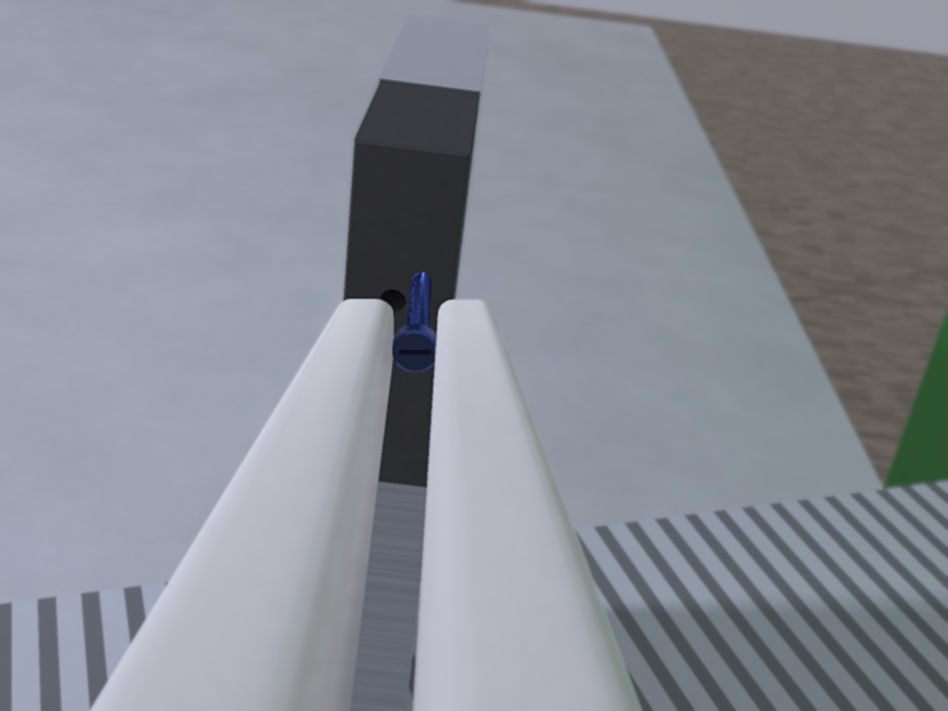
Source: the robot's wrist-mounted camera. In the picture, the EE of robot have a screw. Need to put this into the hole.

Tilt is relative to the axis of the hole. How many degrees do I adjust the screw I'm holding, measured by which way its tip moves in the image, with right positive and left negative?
2°
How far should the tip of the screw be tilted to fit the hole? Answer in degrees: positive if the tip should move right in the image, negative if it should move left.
+2°
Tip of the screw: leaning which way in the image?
Left
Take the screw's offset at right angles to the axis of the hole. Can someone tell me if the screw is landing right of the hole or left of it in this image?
It's landing right of it.
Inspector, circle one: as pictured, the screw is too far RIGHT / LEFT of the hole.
Right
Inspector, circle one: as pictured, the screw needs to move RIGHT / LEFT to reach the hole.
Left
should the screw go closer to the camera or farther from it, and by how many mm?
farther from the camera, 5.8 mm
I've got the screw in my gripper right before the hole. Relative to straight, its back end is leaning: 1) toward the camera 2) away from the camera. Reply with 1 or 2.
1
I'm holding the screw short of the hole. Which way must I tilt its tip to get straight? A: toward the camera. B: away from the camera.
A
